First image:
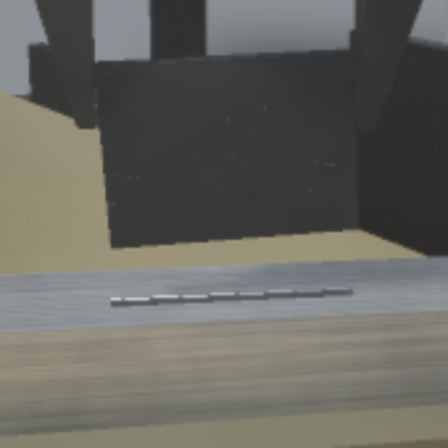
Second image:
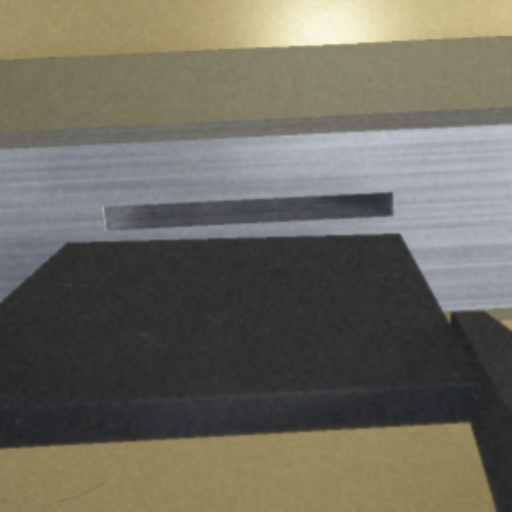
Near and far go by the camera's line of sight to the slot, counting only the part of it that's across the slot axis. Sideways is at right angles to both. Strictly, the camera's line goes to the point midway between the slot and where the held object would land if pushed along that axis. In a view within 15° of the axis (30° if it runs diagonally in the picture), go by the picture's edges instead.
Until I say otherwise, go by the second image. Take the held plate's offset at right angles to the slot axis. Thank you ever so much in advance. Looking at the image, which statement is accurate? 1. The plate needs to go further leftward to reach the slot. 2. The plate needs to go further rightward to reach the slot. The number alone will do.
1
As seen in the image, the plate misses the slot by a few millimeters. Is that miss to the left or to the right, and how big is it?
To the right, 1.1 mm
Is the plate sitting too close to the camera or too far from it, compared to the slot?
Too far
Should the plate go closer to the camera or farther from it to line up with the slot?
Closer
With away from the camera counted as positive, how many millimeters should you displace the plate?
-2.2 mm
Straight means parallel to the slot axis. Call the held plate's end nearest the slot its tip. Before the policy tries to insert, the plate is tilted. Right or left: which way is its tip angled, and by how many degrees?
Left, 3.2 degrees
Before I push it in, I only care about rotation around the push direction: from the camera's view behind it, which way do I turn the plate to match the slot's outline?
Counterclockwise
